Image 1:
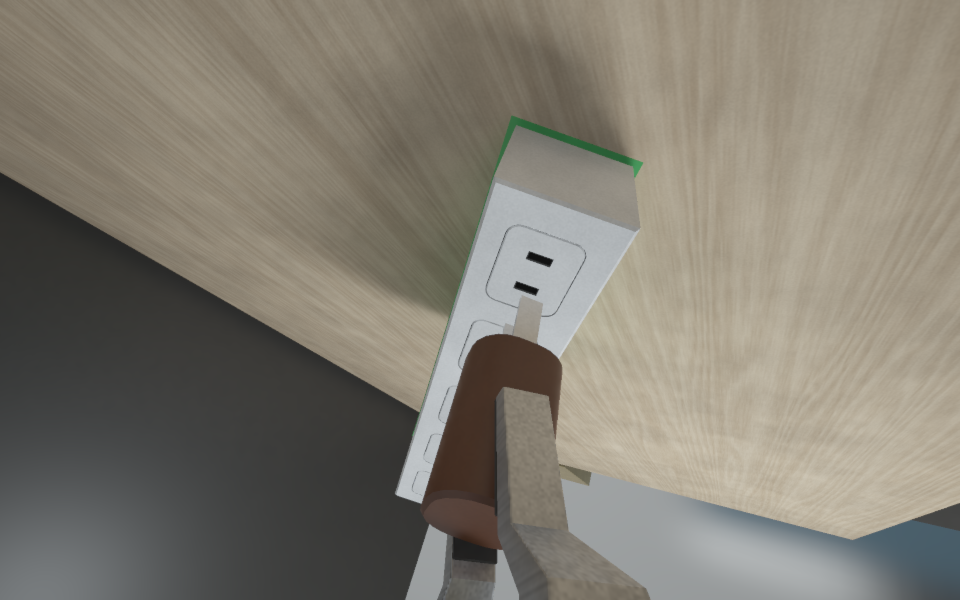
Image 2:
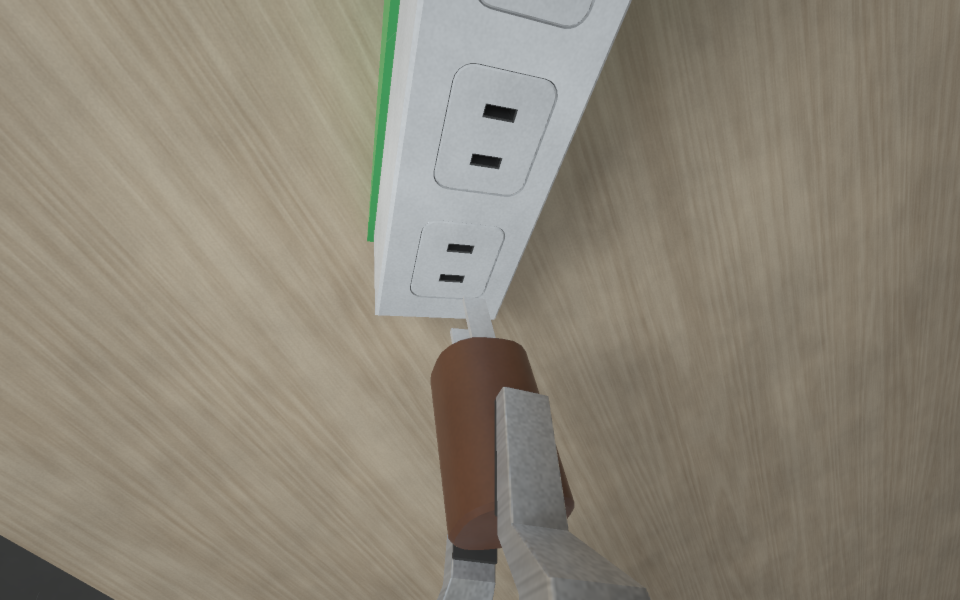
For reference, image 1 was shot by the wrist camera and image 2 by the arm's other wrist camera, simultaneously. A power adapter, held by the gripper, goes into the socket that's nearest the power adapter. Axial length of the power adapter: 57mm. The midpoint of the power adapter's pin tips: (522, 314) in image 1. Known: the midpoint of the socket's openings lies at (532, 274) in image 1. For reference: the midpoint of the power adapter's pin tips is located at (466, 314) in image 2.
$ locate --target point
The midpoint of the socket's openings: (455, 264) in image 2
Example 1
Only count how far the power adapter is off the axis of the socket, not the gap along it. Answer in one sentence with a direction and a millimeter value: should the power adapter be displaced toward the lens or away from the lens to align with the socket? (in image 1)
It should be displaced 0.9 mm away from the lens.
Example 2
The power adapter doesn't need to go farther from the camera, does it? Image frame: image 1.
Yes, it does.
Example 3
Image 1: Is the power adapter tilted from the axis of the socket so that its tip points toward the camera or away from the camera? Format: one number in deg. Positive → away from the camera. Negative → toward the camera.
-3
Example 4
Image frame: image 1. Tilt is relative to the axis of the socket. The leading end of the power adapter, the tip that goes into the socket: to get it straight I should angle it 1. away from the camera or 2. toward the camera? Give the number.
1
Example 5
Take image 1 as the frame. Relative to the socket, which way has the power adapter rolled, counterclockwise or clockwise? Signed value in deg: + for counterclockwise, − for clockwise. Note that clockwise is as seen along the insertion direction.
-4
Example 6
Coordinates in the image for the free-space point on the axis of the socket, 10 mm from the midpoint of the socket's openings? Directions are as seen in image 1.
(528, 294)
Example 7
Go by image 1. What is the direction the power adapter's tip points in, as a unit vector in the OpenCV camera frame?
[0.21, -0.68, 0.70]
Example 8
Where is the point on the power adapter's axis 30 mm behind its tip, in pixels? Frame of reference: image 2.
(486, 405)
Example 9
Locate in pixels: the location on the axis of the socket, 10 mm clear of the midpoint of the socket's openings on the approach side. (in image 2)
(460, 286)
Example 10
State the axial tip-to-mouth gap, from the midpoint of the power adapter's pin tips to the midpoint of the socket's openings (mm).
20.4 mm
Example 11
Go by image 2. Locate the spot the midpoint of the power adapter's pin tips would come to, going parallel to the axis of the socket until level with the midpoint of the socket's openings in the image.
(457, 266)
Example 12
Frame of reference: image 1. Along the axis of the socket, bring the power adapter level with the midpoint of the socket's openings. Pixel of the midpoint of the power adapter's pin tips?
(531, 271)
